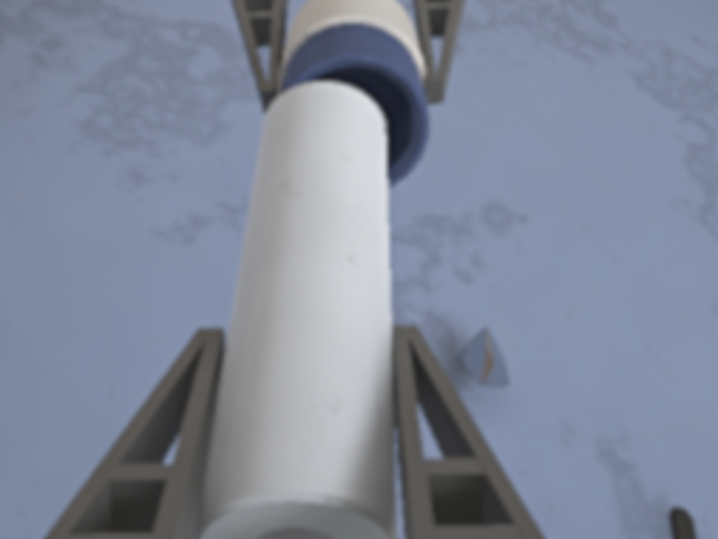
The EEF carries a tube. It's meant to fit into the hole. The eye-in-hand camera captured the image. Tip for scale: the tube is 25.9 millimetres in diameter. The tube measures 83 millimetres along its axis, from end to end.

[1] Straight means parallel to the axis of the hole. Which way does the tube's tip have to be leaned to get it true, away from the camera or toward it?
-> Away
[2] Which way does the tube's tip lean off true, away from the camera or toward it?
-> Toward
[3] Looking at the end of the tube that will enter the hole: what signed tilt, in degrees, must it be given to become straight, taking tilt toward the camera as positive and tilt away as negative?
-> -15.9°
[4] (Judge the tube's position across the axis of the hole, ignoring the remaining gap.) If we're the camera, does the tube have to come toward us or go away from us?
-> away from us
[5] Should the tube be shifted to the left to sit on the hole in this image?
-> No
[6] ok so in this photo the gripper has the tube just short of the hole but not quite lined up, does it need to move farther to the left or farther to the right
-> farther to the right
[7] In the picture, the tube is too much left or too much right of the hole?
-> Too much left
